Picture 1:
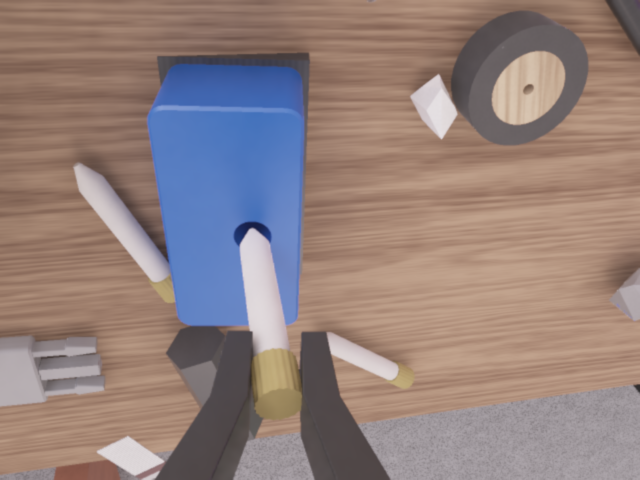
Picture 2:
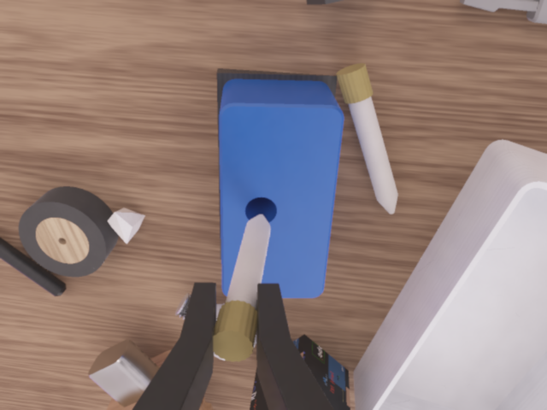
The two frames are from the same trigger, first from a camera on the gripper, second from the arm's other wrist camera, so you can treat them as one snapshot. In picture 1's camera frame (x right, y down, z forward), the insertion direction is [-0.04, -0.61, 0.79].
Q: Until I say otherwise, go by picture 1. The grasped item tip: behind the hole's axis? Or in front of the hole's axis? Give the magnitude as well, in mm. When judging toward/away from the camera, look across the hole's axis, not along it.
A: In front, 2.5 mm
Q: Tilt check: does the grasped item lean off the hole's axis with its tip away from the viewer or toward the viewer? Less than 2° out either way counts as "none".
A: none
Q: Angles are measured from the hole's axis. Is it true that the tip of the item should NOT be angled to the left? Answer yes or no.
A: yes
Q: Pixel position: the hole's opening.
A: [252, 236]
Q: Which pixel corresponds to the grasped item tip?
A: [252, 231]
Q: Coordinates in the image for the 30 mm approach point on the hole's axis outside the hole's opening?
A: [247, 296]
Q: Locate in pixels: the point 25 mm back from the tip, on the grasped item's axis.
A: [259, 278]
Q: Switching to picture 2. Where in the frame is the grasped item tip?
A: [260, 216]
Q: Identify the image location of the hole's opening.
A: [261, 211]
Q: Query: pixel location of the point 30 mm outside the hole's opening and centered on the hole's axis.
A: [263, 252]
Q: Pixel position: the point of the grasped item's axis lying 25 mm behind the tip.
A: [253, 251]
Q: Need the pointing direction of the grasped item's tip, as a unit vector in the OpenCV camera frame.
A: [0.10, -0.50, 0.86]
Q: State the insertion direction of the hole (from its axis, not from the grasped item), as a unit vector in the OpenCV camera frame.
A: [-0.05, -0.49, 0.87]
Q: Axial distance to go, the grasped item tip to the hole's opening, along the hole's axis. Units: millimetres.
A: 0.3 mm
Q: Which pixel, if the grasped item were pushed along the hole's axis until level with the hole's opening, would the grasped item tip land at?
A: [260, 216]
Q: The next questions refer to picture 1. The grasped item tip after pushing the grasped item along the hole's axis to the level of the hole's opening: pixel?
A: [252, 230]
